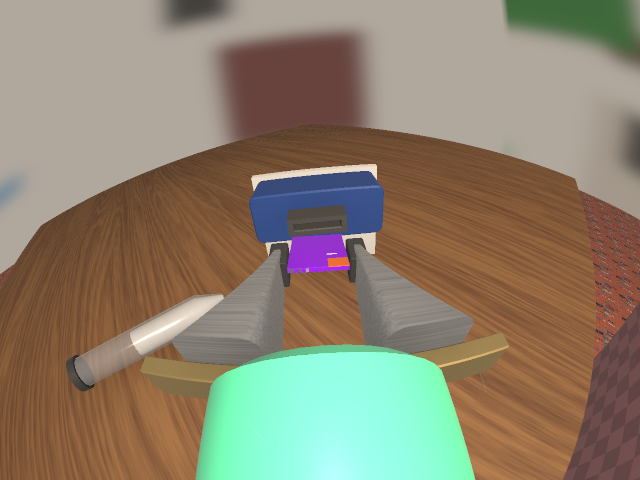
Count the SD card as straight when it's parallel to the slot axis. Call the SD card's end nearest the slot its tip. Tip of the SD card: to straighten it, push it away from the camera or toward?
Toward
